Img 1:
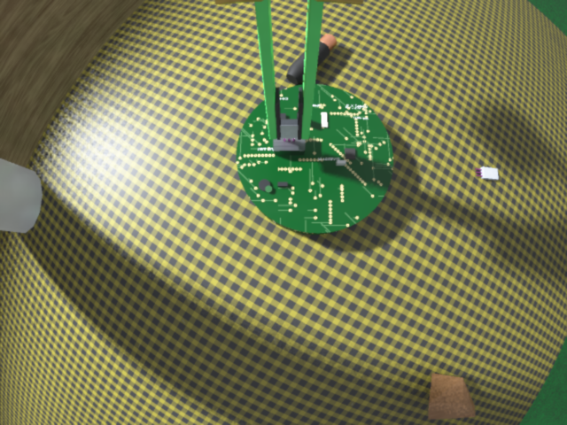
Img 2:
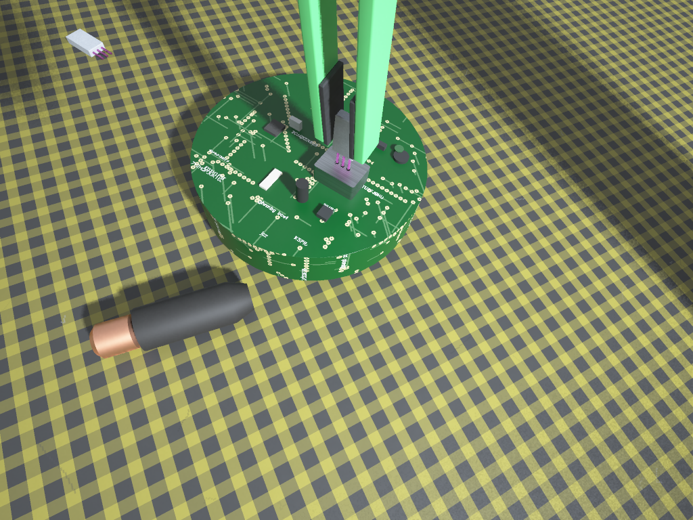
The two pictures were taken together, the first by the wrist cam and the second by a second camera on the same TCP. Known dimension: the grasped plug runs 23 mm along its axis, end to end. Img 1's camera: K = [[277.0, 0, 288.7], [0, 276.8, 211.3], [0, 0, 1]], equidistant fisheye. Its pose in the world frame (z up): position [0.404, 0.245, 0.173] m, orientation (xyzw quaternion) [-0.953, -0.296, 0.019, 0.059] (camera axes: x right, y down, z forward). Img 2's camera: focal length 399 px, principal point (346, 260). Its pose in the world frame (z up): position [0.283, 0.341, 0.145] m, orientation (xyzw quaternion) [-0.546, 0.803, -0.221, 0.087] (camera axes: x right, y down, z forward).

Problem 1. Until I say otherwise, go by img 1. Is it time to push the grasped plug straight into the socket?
Yes. It's lined up and straight, so slide it straight in.
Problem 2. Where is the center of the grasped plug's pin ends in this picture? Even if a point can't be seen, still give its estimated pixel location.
(289, 140)
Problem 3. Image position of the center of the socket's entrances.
(289, 140)
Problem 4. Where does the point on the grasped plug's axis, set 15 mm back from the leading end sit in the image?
(289, 129)
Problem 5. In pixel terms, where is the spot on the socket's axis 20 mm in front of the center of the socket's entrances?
(289, 125)
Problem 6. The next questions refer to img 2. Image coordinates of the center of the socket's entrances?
(342, 165)
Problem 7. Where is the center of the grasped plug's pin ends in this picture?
(342, 165)
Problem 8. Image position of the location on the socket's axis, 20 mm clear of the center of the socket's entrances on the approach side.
(348, 126)
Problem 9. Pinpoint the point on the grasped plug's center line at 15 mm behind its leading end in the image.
(346, 136)
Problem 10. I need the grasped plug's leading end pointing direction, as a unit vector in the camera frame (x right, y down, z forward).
[-0.10, 0.45, 0.89]
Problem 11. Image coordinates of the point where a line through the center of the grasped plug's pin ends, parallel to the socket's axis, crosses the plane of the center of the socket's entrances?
(342, 165)
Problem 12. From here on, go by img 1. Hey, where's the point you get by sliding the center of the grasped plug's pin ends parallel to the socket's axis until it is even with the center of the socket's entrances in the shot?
(289, 140)
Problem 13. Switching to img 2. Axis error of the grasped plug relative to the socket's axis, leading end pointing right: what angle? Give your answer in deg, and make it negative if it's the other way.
0
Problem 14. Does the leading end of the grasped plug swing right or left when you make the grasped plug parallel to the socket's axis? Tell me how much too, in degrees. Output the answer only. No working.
0°
